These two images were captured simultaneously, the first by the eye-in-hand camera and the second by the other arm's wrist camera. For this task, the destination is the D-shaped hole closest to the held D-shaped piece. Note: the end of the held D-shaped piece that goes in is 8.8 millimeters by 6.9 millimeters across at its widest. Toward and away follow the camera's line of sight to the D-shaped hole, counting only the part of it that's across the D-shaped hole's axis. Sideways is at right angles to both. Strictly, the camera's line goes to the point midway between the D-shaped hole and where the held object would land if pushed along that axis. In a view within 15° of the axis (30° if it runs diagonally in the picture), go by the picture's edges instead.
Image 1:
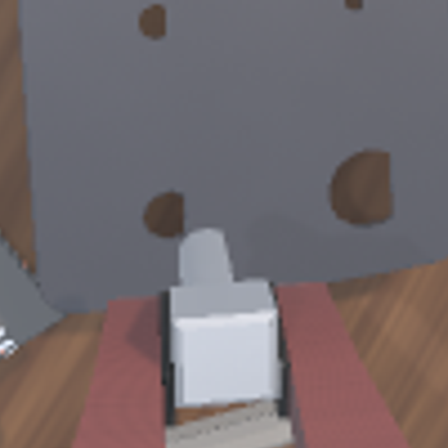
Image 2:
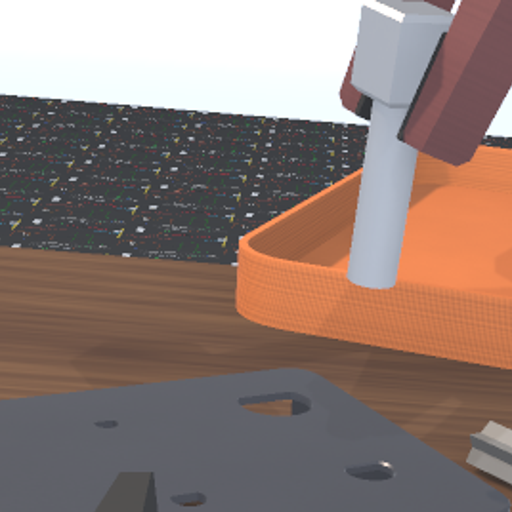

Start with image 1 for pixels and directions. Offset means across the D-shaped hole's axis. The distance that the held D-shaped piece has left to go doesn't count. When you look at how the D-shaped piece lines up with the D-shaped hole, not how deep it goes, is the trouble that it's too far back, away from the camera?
No
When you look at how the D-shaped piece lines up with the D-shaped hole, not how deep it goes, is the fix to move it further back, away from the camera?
Yes
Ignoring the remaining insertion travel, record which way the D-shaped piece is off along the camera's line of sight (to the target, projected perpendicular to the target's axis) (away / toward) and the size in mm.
Toward, 2.3 mm
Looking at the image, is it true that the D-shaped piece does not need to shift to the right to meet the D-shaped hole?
Yes
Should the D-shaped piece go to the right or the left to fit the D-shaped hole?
It should go to the left.
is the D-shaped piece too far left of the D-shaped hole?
no
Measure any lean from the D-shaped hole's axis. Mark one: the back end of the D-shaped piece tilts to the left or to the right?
left
